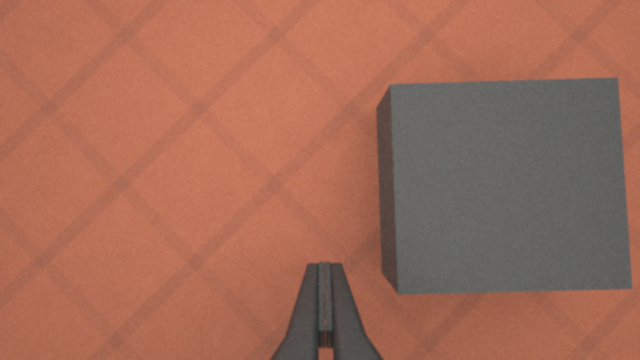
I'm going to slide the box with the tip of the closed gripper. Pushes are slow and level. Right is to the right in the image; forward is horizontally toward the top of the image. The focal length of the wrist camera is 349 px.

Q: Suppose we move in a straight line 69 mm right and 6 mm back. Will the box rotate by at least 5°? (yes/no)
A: yes
